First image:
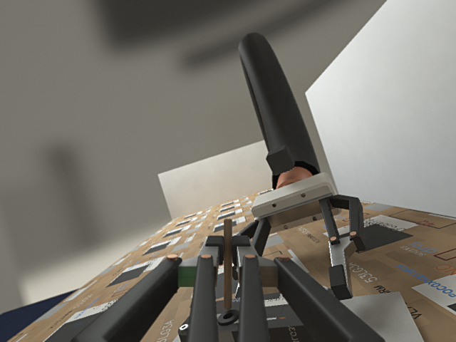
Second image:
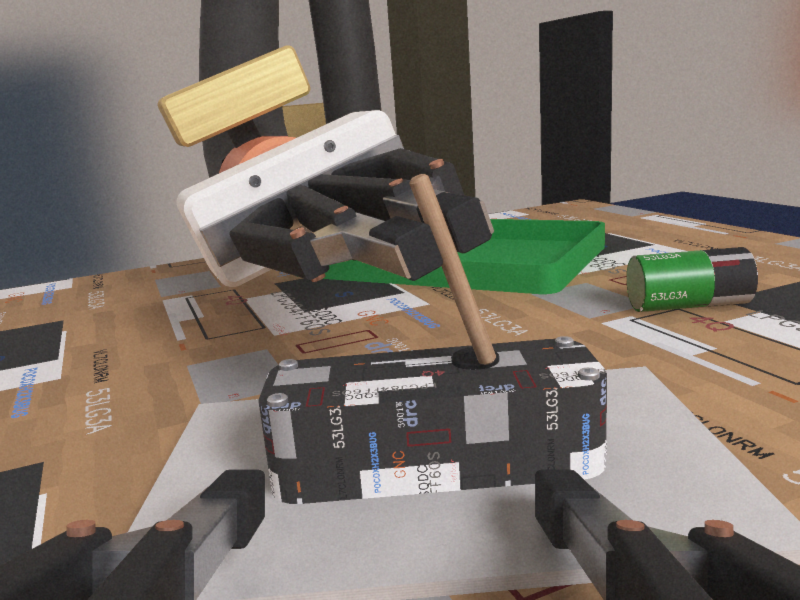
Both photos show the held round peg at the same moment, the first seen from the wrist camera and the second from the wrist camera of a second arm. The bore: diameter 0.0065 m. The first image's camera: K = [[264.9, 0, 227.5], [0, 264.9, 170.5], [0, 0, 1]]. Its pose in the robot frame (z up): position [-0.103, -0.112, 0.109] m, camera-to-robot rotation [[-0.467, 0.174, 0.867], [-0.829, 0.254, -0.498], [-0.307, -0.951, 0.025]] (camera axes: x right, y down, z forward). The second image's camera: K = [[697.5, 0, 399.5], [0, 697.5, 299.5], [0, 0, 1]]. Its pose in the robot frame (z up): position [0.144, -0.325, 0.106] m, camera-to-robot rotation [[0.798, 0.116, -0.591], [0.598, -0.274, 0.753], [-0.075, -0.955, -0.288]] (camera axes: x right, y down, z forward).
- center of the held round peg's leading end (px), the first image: (227, 308)
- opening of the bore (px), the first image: (228, 315)
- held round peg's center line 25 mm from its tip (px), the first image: (227, 267)
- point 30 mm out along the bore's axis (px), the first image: (212, 266)
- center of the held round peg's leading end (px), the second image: (488, 361)
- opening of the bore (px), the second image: (475, 355)
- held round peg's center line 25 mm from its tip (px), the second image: (457, 282)
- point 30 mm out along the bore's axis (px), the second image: (470, 252)
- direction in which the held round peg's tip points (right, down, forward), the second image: [0.36, 0.86, 0.36]
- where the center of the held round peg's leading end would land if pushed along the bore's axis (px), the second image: (488, 363)
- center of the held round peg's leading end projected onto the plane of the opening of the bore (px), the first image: (228, 309)

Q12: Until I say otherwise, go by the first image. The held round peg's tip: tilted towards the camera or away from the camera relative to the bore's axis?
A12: away

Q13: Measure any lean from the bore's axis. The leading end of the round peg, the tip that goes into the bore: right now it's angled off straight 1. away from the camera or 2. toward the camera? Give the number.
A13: 1

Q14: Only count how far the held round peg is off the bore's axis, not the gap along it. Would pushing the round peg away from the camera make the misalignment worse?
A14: Yes

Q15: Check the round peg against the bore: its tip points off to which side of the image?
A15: Left

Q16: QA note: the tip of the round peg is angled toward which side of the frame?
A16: Left
